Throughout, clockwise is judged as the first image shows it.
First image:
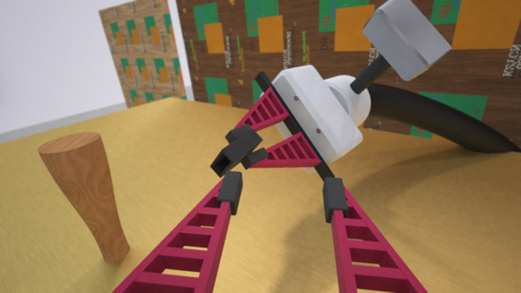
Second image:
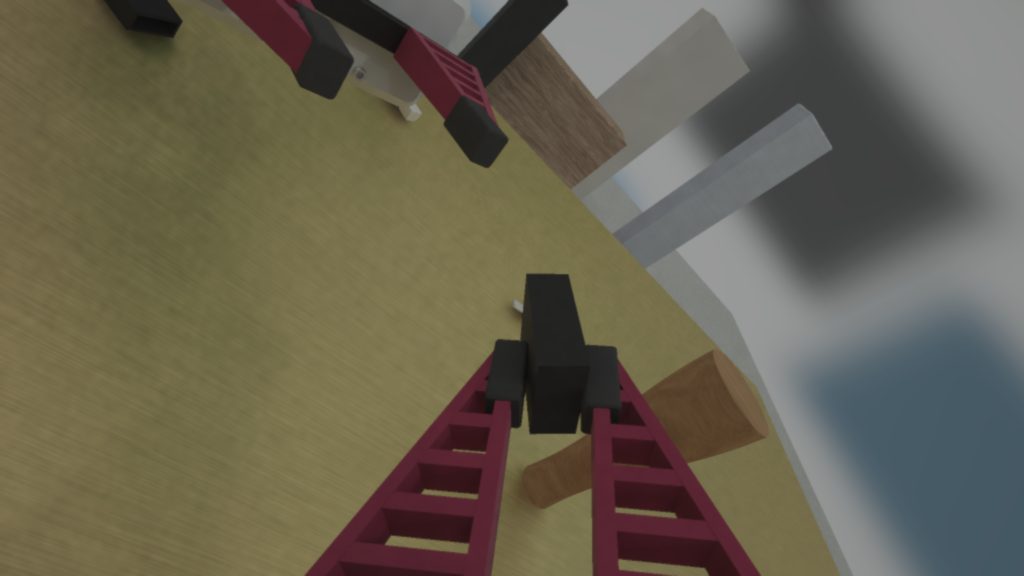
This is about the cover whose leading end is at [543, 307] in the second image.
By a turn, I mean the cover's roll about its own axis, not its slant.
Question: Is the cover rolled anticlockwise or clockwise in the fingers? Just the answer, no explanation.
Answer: anticlockwise
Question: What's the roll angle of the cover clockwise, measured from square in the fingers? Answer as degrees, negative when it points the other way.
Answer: -4
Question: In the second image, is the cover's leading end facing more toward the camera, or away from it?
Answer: away
